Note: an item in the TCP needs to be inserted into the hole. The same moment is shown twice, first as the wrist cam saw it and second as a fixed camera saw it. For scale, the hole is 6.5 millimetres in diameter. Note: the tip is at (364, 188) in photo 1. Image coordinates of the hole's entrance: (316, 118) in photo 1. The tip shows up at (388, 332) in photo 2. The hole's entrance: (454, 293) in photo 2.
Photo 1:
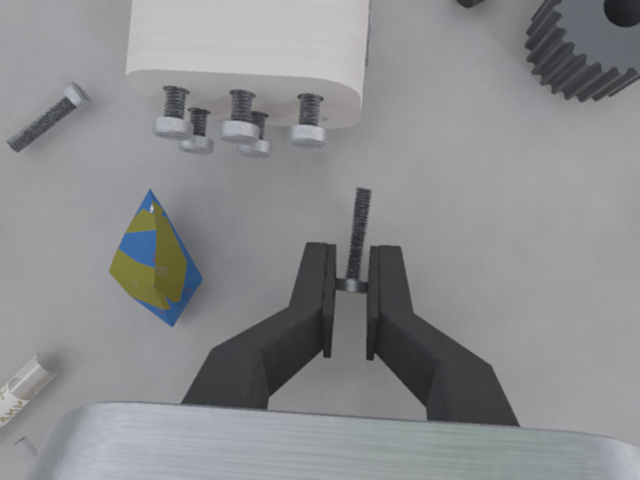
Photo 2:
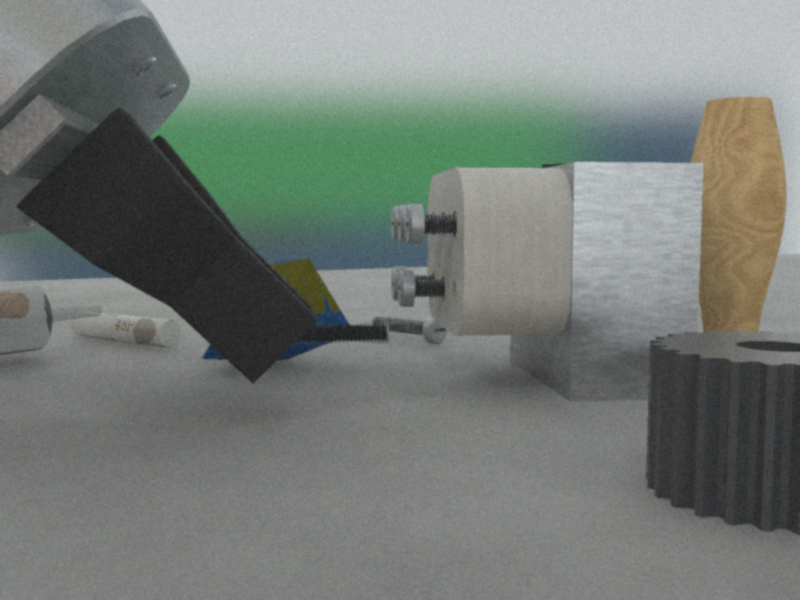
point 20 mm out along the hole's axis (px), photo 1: (310, 191)
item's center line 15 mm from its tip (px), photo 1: (357, 240)
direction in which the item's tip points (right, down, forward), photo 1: [0.13, -0.99, 0.02]
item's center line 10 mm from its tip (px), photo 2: (342, 333)
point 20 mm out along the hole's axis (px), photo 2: (370, 294)
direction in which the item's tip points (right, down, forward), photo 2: [1.00, 0.00, 0.06]
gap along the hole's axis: 17.2 mm
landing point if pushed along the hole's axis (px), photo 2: (465, 331)
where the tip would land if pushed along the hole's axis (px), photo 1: (369, 128)
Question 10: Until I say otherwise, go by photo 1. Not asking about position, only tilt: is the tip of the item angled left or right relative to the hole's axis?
right
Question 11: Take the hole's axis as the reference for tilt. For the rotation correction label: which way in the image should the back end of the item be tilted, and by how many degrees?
Right, 3°
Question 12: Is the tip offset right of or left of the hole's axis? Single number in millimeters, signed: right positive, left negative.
14.9
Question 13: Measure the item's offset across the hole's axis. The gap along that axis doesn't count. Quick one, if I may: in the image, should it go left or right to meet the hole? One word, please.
left
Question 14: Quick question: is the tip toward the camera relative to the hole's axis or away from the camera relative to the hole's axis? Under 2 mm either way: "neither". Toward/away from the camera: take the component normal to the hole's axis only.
away
